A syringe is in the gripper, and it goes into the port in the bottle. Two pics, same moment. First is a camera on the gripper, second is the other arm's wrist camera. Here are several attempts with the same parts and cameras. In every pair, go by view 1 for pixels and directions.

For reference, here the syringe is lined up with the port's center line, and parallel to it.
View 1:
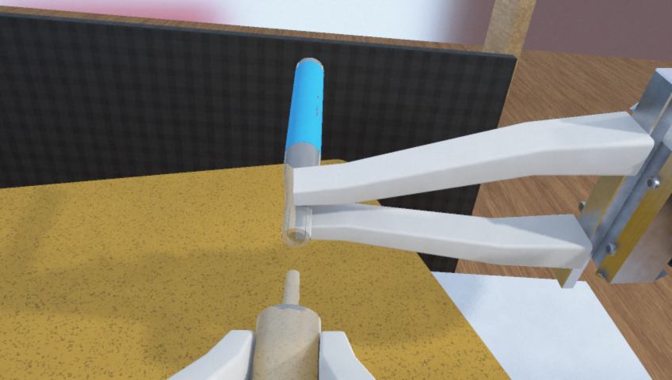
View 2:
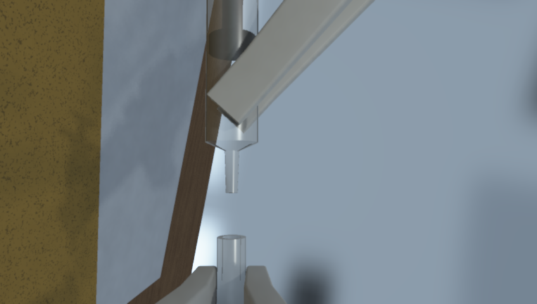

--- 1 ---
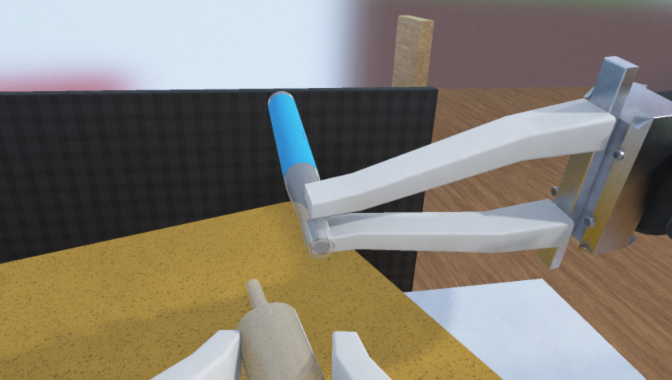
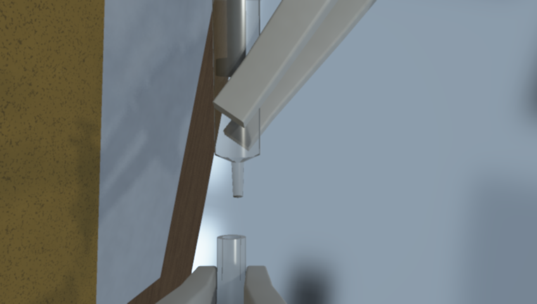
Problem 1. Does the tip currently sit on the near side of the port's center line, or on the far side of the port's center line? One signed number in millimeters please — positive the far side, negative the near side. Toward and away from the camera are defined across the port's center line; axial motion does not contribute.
-2
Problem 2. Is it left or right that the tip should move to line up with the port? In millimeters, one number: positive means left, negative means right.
-25
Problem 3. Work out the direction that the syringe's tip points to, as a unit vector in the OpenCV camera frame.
[-0.37, -0.54, 0.76]

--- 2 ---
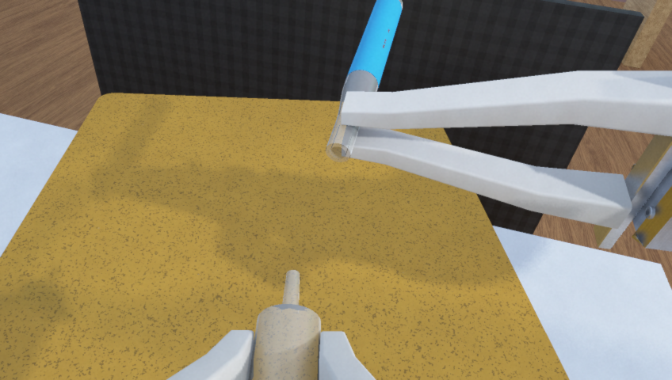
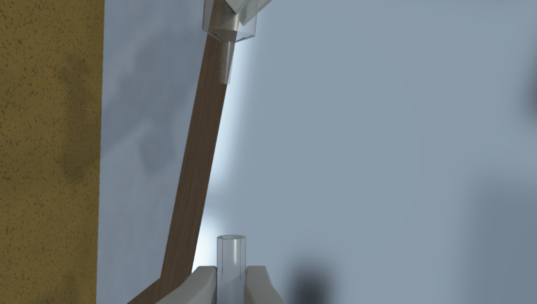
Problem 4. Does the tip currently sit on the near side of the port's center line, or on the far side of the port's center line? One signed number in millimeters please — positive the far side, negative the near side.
3
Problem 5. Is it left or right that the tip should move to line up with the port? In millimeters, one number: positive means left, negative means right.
-1
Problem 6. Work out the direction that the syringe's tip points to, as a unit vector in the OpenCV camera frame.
[0.01, -0.67, 0.74]
